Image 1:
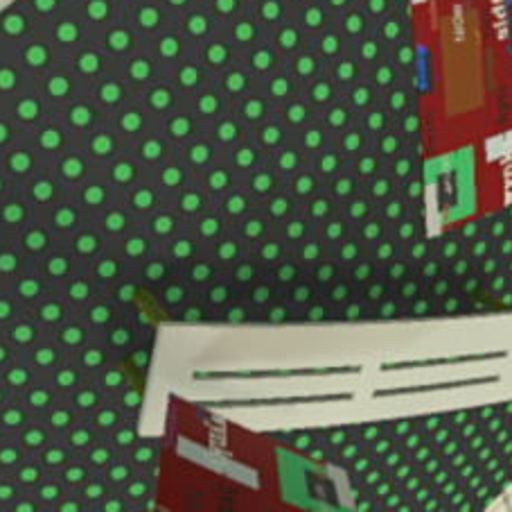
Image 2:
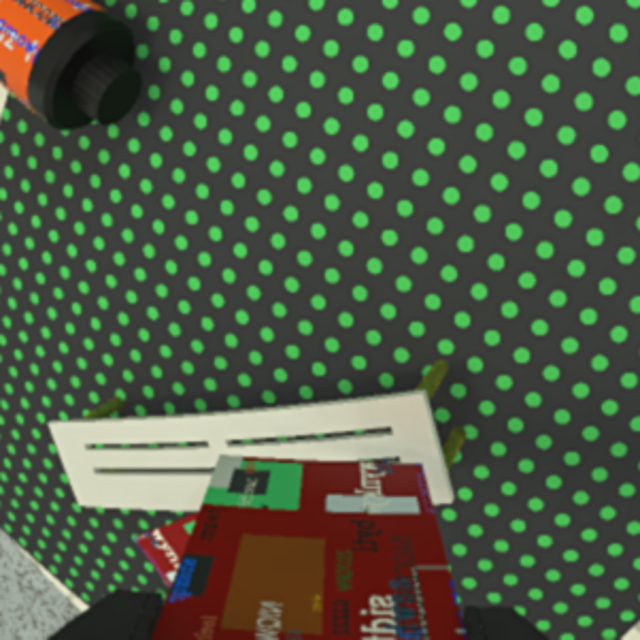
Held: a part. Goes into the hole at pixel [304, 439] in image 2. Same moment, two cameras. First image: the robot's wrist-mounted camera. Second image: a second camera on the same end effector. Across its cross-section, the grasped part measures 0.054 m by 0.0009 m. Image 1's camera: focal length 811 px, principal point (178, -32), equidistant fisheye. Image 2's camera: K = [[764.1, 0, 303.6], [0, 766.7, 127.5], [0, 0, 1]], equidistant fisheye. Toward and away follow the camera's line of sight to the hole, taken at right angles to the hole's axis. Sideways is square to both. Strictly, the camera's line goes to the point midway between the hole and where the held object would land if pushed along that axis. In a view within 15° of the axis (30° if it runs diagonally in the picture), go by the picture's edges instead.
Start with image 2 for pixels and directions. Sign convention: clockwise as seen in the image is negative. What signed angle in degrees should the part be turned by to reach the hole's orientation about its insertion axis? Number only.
18

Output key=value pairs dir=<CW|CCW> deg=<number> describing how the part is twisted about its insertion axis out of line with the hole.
dir=CW deg=18

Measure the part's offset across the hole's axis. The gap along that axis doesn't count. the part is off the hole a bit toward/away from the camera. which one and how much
toward, 10.7 mm

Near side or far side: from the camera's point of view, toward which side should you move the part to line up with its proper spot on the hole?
Far side

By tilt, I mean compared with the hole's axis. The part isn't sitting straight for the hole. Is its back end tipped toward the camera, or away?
Toward

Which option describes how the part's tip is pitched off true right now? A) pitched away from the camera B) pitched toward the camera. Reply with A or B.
A

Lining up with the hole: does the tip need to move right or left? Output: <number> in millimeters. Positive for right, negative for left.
-7.7

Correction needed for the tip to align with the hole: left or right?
Left

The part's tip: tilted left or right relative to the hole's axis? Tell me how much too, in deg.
Left, 14 degrees

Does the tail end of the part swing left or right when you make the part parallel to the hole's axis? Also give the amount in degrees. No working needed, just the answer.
Left, 14 degrees

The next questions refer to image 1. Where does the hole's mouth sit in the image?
(275, 402)

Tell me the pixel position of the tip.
(259, 434)

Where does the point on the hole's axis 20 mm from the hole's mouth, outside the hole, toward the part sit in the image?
(308, 436)

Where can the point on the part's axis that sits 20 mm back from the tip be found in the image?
(262, 473)

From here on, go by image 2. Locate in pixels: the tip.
(320, 461)

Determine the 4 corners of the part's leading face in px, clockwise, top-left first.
(224, 454), (416, 462), (416, 465), (224, 457)

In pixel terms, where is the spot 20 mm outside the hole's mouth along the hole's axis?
(273, 471)

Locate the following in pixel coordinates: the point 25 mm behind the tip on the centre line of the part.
(318, 504)

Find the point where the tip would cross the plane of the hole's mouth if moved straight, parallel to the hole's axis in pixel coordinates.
(344, 434)

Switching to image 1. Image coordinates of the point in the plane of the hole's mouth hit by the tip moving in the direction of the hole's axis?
(234, 405)
